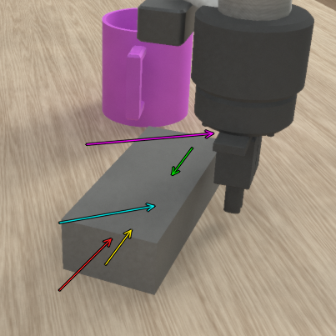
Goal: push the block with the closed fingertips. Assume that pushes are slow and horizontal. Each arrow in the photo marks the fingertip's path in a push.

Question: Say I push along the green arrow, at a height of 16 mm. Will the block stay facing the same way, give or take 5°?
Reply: Yes
